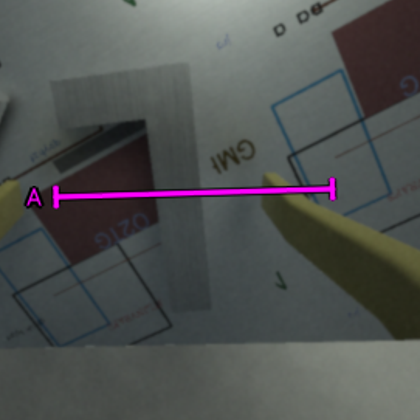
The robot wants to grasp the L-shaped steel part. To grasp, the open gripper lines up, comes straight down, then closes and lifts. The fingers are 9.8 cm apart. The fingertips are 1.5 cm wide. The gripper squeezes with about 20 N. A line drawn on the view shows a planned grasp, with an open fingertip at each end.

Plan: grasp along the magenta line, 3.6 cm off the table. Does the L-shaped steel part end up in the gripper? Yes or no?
No
